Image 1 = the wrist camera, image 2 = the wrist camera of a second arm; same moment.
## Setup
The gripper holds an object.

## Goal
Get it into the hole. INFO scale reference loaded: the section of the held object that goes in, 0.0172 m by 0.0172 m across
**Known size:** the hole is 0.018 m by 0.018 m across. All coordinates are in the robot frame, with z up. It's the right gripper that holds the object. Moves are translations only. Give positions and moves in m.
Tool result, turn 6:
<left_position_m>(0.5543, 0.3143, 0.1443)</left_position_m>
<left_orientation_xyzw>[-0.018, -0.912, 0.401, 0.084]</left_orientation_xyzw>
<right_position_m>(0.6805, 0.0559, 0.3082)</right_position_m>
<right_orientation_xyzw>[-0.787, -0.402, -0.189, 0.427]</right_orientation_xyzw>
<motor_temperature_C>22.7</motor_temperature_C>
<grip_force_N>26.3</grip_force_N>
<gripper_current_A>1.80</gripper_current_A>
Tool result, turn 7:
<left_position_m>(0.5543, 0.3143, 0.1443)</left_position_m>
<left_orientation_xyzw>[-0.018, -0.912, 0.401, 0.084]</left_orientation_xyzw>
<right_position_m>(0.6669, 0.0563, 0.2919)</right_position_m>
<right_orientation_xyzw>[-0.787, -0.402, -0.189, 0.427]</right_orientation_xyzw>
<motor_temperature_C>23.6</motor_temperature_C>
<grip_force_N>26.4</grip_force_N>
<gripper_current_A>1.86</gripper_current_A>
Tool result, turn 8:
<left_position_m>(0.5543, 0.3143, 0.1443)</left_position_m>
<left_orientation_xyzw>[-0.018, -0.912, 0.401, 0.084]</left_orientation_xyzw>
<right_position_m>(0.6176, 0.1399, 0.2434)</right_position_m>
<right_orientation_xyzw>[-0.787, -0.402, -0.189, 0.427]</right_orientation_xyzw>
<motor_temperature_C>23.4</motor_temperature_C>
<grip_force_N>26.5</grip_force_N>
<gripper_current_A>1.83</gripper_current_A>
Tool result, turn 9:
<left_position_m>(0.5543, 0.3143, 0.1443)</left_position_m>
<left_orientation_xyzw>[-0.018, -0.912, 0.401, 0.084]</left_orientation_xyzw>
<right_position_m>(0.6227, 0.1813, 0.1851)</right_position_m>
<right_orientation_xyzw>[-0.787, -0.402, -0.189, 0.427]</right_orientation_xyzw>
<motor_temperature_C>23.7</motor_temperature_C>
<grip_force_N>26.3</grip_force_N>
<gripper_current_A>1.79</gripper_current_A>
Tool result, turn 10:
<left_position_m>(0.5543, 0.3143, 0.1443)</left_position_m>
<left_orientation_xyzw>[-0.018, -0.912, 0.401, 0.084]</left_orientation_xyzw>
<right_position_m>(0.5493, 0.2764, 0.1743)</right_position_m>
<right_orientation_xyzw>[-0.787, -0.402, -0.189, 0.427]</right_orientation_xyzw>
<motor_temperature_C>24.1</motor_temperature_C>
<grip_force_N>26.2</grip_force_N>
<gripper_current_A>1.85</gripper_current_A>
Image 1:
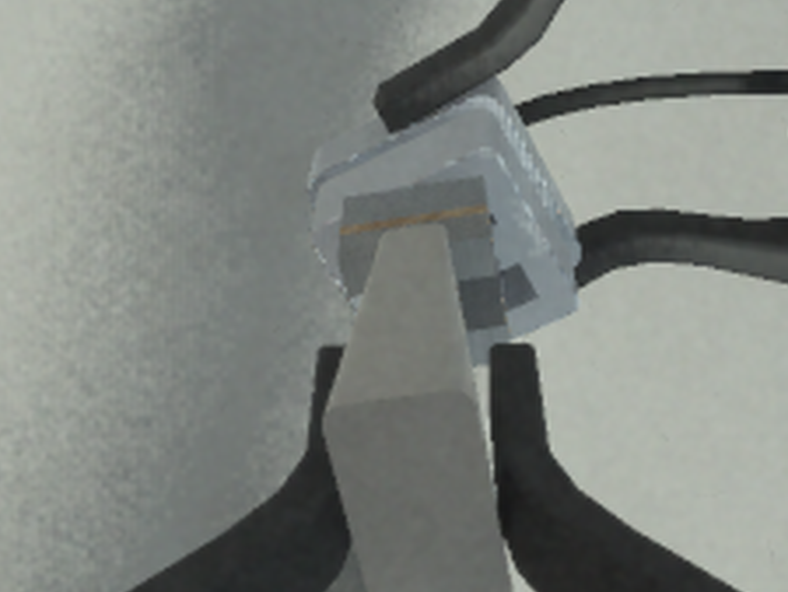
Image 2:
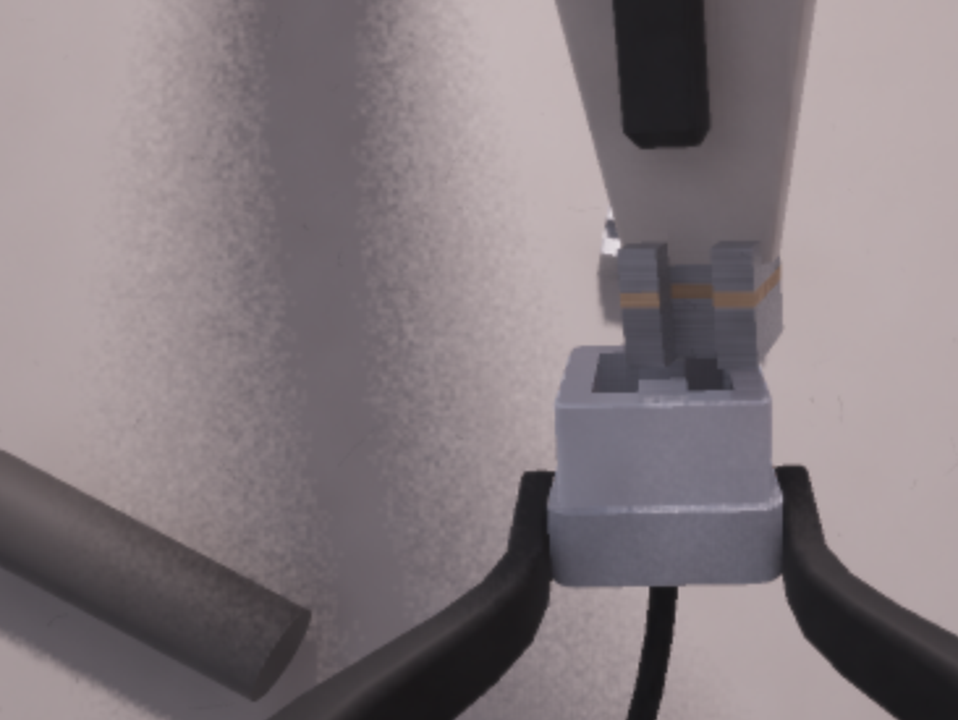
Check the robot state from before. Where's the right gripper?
(0.5493, 0.2764, 0.1743)
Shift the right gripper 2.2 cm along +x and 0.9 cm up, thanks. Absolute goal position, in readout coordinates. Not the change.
(0.5713, 0.2764, 0.1833)
